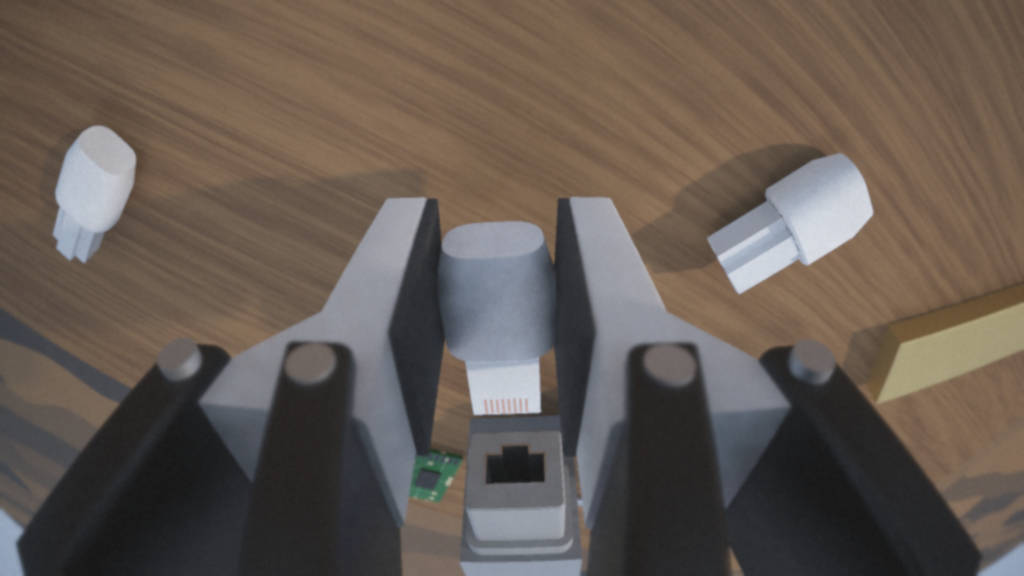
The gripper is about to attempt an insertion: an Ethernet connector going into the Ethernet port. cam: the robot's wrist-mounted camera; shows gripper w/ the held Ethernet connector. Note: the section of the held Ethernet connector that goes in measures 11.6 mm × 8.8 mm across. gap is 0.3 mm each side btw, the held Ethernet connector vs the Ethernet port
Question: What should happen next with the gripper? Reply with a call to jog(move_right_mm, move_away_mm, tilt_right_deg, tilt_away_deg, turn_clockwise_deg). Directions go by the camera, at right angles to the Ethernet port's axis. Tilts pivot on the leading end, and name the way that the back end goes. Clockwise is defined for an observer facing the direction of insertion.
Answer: jog(-0.1, -2.2, -1, -4, 1)
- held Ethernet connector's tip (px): [507, 400]
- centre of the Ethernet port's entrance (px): [515, 468]
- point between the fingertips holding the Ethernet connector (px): [498, 259]
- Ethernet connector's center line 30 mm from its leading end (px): [494, 256]
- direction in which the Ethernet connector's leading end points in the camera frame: [0.06, 0.82, 0.56]
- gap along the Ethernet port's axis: 20 mm
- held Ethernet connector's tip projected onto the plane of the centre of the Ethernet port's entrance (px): [514, 459]
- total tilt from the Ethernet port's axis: 4 degrees
